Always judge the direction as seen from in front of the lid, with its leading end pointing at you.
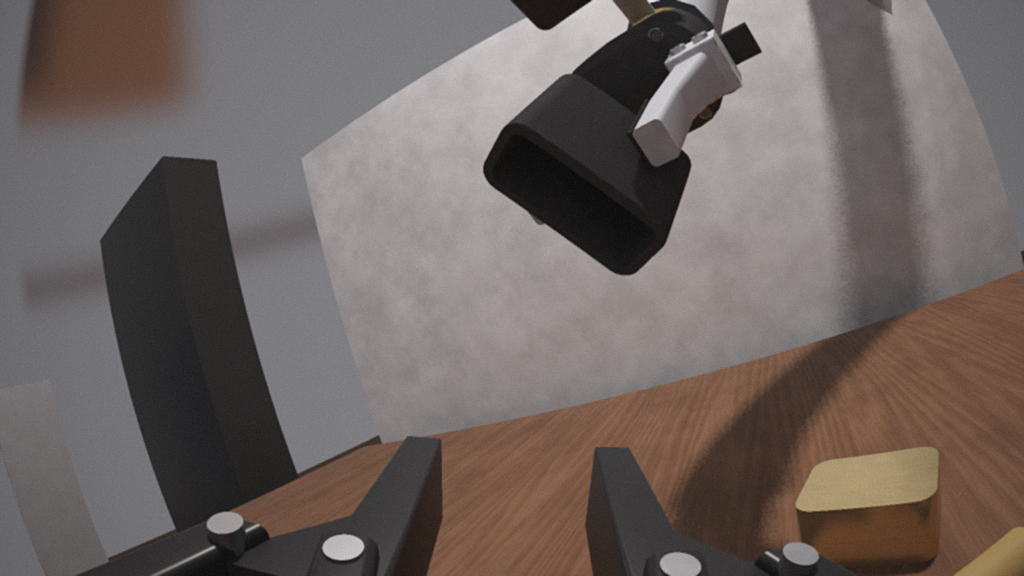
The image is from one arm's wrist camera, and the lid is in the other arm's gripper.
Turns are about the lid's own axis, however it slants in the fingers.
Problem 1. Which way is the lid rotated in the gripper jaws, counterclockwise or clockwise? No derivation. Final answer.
Counterclockwise
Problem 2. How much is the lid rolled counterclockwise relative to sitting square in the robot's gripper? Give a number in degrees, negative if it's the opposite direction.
22
